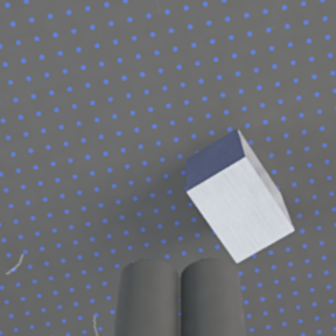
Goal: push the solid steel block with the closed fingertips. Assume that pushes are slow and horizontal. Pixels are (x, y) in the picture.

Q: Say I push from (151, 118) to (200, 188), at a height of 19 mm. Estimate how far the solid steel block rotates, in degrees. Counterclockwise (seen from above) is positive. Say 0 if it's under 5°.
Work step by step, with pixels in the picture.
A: In the picture, it goes mostly down.
The center of mass is at (237, 192).
The push's line passes left of the center of mass.
Pushing down, left of the center of mass, turns it counterclockwise.
Answer: 31
